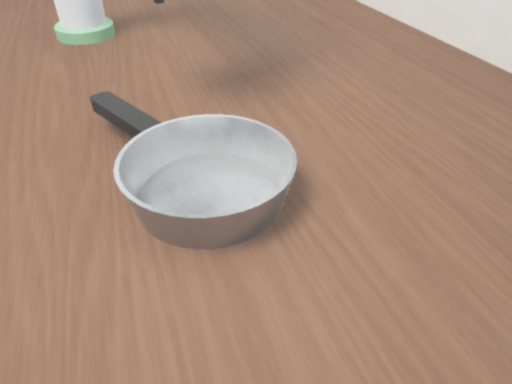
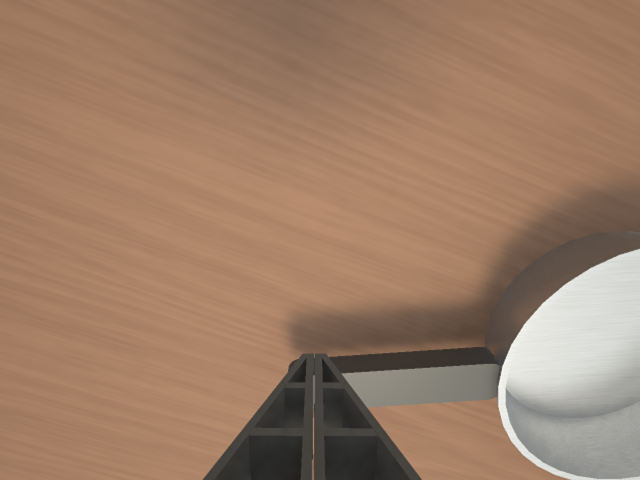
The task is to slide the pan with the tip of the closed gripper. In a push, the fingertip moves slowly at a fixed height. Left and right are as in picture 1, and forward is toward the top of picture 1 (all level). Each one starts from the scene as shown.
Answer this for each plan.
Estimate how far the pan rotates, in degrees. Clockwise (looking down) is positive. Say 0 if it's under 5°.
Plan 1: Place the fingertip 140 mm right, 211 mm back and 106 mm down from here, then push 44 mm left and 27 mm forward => 0
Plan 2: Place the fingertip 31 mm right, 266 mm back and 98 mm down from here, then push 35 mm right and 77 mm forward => -15
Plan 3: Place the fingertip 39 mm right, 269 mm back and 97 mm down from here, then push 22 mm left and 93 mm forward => 29
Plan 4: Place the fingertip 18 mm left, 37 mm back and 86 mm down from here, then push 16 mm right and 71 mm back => -12
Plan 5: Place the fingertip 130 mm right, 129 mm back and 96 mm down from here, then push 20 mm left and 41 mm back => 22
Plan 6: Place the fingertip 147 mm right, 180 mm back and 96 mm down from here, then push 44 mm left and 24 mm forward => -10
